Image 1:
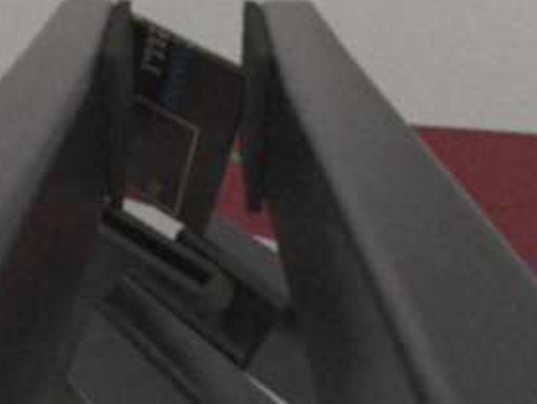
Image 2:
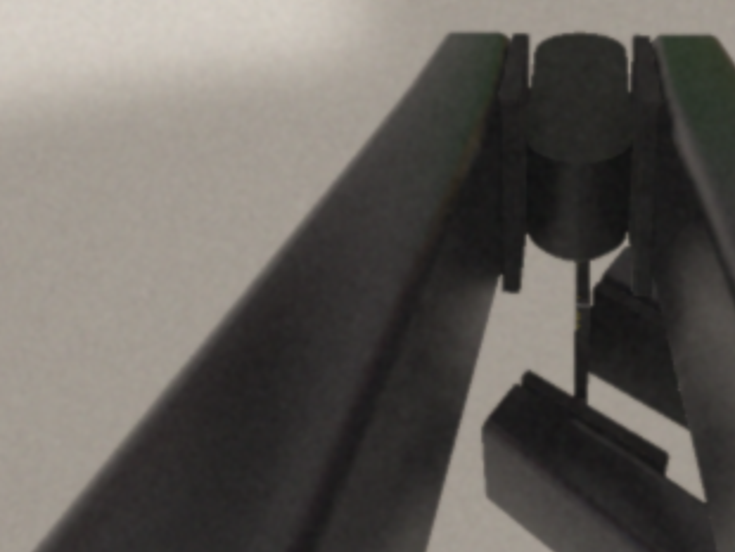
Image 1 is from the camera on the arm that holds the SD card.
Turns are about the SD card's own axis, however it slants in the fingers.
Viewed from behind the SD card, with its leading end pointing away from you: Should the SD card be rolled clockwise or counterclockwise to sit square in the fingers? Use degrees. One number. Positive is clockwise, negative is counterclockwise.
-33
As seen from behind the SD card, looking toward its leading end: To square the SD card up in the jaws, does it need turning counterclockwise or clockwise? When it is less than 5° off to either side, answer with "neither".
counterclockwise
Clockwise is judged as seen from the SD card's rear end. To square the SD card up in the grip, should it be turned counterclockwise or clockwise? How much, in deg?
33° counterclockwise
